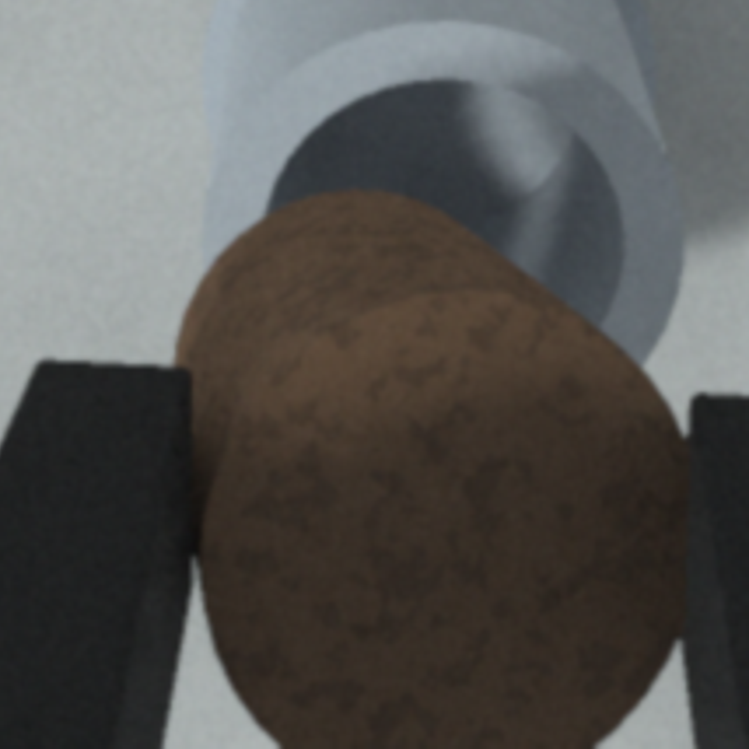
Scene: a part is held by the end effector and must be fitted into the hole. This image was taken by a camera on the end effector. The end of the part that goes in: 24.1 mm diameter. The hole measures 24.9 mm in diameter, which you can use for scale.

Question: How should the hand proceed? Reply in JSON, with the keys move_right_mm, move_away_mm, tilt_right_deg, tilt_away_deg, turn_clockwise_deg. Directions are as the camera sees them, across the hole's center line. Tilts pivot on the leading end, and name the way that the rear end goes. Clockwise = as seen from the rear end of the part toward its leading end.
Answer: {"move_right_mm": 6.3, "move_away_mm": -0.4, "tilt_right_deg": -12, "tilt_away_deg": 12, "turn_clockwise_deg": 0}
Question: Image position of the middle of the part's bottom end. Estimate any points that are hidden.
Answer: (351, 368)
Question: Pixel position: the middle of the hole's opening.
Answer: (442, 248)
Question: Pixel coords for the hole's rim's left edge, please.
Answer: (261, 253)
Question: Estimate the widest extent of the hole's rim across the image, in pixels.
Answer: 363 px
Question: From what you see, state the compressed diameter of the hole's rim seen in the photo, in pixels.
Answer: 330 px
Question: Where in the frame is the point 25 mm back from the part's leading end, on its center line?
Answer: (446, 531)
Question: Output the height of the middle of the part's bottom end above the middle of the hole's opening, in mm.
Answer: 14.3 mm
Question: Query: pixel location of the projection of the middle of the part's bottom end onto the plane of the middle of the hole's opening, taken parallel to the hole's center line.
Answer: (351, 256)
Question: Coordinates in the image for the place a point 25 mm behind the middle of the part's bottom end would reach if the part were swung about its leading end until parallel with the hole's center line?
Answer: (350, 634)
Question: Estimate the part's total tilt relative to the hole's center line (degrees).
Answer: 16.5 degrees
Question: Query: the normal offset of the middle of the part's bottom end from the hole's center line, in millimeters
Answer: 6.3 mm
